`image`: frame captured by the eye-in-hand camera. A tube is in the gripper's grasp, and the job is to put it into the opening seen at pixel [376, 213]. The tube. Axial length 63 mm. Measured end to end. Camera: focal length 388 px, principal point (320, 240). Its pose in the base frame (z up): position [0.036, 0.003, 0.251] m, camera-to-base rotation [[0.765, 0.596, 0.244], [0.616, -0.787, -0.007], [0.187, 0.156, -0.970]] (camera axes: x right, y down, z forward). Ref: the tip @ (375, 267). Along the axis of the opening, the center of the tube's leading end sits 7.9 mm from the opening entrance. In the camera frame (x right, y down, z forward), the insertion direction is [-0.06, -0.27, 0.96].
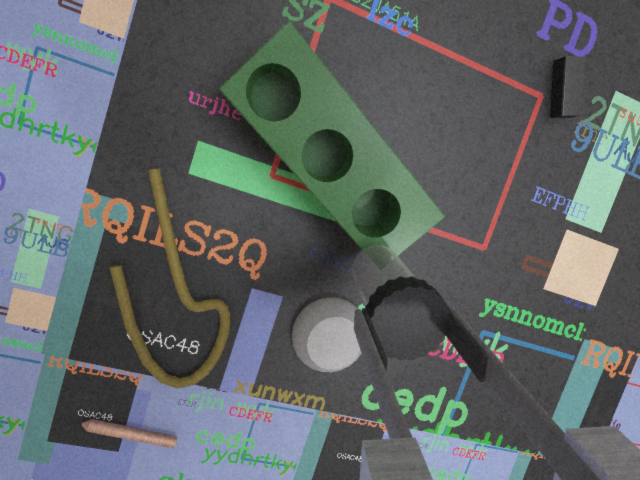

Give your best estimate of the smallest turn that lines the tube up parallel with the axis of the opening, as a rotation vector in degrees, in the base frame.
[-1, -3, 0]
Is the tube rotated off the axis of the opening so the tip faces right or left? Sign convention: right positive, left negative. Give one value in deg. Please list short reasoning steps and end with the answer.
Tip at (375, 267)
50 mm back along its center line: (401, 309)
If it were straight, that would be at (398, 305)
The difference has a component of 2.8 px right
At about 2.23 px/mm, that's 2.8 / 2.23 = 1.3 mm
Its tail end leans asin(1.3 / 50) = 1° that way, so its tip points left
So: -1
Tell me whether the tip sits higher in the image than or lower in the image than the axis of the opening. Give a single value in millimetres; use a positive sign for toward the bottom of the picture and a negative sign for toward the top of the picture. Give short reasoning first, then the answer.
Tip at (375, 267), opening at (376, 213)
Gap along the axis ≈ 7.9 mm
Pushed straight in, it lands at (372, 262)
Its miss has a component of 49.3 px toward the bottom of the picture
Scale that way ≈ 1.68 px/mm
Offset = 49.3 / 1.68 = 29.3 mm
So: 29.3
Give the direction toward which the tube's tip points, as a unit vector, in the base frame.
[-0.02, 0.18, -0.98]
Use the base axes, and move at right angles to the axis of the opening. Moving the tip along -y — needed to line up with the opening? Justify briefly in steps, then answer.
Move right ≈ 0.9 mm, along [0.77, 0.63, 0.12]
Move toward the bottom of the picture ≈ -29.4 mm, along [0.64, -0.76, -0.11]
y: 0.9 × 0.63 + -29.4 × -0.76 = 22.9 mm
So: No
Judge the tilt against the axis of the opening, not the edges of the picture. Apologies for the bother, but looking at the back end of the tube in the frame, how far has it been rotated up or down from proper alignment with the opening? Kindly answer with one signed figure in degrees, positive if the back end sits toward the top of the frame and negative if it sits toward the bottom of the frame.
-2°
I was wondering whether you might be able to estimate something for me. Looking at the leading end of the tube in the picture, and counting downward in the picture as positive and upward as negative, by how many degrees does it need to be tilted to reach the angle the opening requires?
+2°
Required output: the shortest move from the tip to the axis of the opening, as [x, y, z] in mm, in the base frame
[-18.1, 22.9, 3.3]
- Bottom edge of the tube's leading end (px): (374, 287)
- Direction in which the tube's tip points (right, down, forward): [-0.09, -0.30, 0.95]
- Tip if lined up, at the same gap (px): (379, 216)
